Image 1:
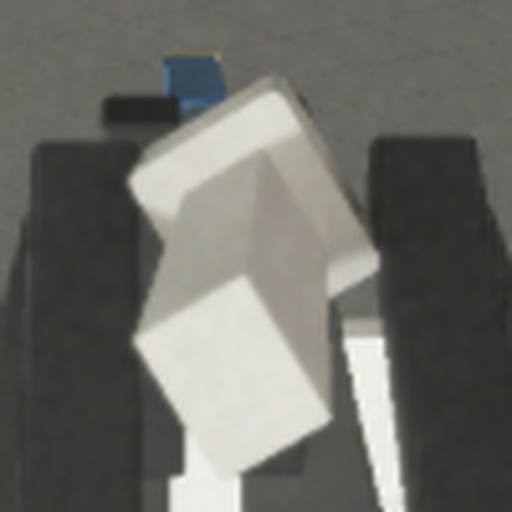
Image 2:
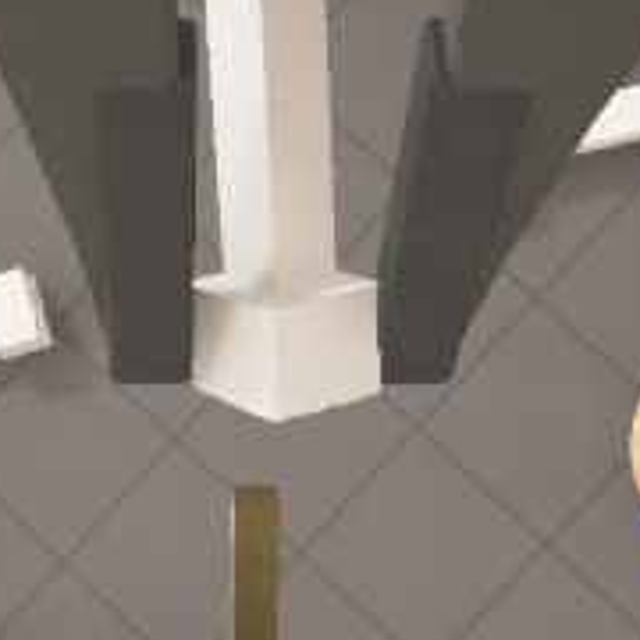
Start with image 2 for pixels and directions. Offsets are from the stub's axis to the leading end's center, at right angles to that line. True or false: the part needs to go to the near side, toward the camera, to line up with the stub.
True
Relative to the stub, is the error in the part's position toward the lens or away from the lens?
Away from the lens
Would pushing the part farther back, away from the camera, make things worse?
Yes
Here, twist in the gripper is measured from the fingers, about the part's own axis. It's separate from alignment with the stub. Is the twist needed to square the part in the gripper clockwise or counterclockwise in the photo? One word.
clockwise
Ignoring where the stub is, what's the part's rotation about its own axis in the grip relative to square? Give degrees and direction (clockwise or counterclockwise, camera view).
31° counterclockwise
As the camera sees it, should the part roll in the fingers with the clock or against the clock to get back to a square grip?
with the clock
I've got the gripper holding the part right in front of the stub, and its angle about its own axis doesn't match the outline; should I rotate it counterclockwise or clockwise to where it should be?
Rotate it 31° clockwise.
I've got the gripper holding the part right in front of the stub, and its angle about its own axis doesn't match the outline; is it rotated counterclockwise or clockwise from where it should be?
It's rotated 31° counterclockwise from where it should be.
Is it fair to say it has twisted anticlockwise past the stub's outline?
Yes
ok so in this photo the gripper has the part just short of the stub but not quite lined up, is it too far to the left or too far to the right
too far to the right
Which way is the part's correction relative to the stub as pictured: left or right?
Left
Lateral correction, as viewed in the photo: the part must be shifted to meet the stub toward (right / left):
Left
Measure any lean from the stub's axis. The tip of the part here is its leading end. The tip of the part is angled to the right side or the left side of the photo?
It is angled to the right side.
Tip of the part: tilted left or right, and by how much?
Right by 5°
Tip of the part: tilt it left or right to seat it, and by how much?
Left by 5°
